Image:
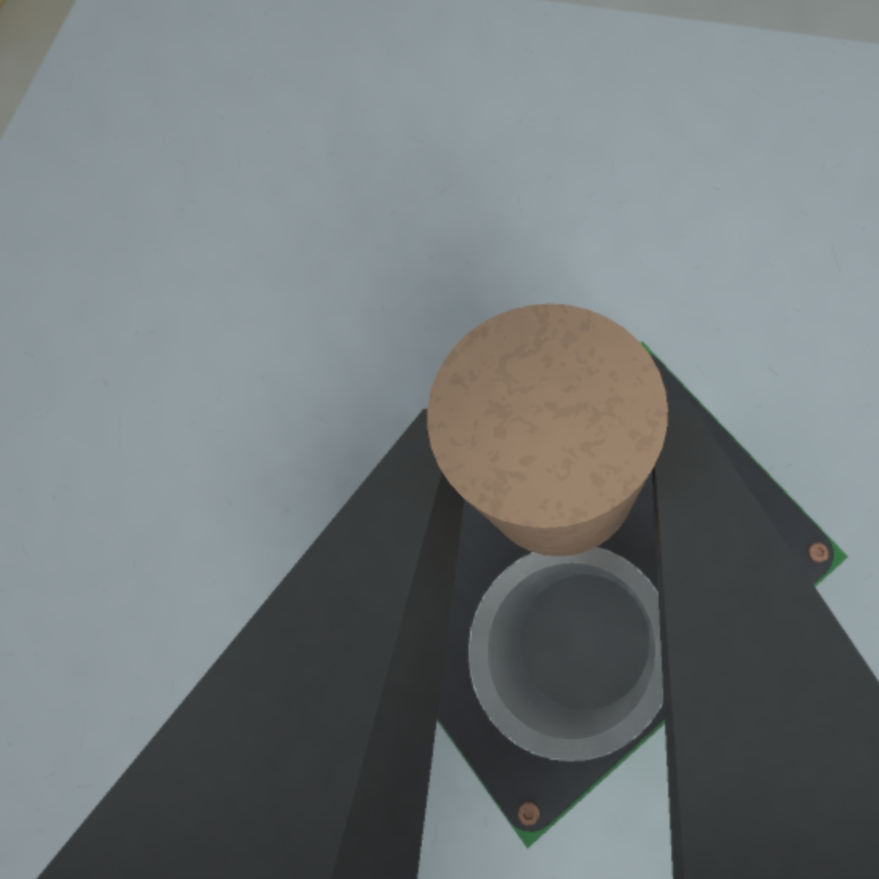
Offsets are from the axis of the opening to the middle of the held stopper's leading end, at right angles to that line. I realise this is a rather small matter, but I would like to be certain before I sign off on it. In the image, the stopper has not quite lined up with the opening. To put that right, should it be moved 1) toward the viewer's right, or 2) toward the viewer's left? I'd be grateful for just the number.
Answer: 1

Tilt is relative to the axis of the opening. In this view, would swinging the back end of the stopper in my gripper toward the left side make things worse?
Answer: No

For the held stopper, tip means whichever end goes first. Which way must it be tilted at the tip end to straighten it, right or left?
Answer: right

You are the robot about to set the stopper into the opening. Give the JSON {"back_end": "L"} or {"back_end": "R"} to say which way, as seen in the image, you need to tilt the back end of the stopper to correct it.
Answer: {"back_end": "L"}

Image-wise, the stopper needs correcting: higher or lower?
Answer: Lower

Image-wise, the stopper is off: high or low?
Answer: High

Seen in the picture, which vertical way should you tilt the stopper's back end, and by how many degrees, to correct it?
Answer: Down, 3.2°

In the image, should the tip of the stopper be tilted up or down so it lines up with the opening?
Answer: up

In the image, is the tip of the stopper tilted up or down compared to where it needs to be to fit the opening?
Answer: down
